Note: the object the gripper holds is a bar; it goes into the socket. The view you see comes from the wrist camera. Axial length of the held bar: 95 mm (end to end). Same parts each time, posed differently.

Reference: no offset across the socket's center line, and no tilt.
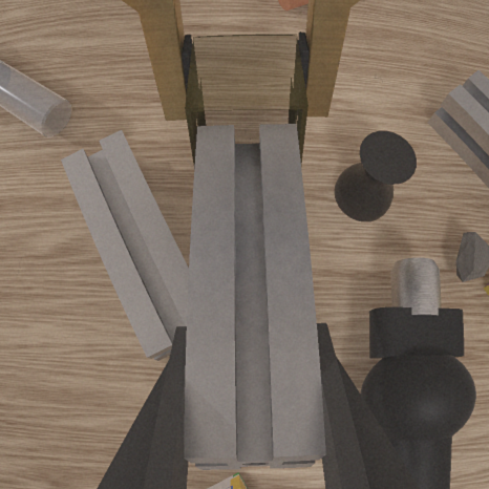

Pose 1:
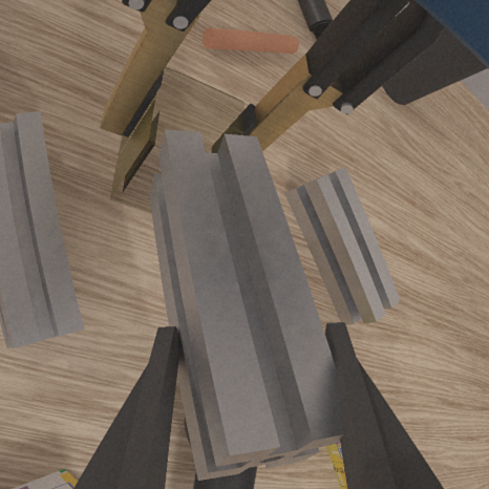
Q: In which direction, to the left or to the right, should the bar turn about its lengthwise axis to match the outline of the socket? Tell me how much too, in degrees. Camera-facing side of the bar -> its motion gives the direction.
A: Right, 15 deg
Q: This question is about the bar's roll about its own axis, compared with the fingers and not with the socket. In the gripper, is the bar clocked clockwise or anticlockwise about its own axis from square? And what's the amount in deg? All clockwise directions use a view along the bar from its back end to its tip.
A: Clockwise, 19 deg
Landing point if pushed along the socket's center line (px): [201, 157]

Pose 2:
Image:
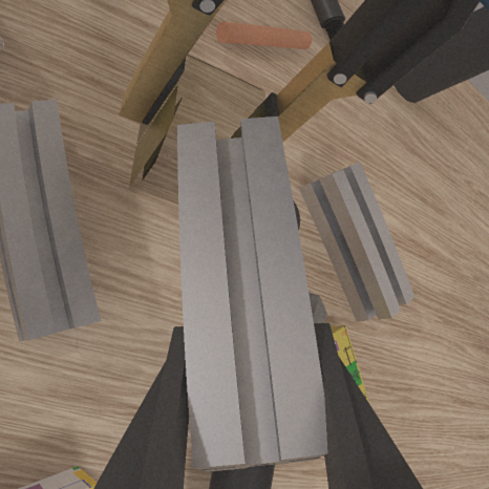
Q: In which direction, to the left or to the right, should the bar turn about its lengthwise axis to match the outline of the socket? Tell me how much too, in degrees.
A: Right, 34 deg
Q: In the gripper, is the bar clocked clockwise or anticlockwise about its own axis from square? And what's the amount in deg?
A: 0 deg
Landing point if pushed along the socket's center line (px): [229, 140]

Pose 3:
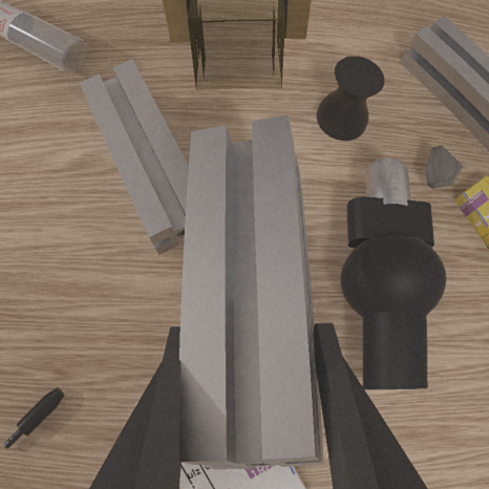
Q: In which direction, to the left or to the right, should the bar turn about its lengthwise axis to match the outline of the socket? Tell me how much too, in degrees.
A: Right, 11 deg
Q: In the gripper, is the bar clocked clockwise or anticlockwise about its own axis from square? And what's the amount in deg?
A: Anticlockwise, 11 deg
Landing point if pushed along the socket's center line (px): [246, 51]

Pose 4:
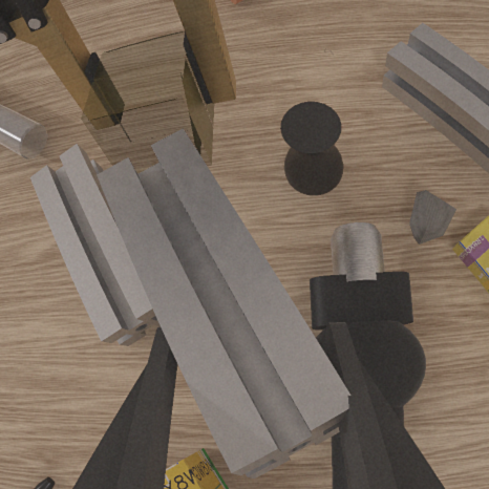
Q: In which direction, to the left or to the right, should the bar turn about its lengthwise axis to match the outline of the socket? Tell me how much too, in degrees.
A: Left, 2 deg
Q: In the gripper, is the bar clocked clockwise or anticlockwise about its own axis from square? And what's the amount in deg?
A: Anticlockwise, 10 deg
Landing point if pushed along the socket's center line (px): [161, 132]

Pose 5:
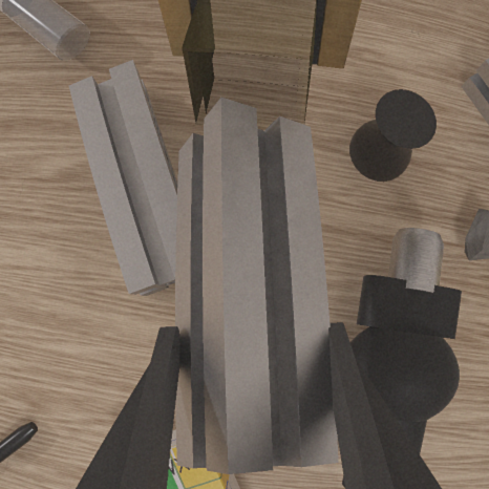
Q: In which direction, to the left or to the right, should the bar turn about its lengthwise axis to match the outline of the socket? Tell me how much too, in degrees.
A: Left, 31 deg
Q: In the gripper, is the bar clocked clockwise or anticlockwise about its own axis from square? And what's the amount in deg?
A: Clockwise, 30 deg
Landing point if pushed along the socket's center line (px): [248, 104]

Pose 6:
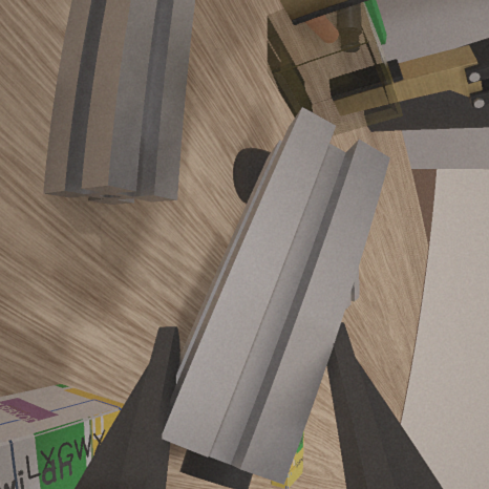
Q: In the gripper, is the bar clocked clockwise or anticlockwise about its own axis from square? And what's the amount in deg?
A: Clockwise, 19 deg
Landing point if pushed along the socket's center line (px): [319, 100]
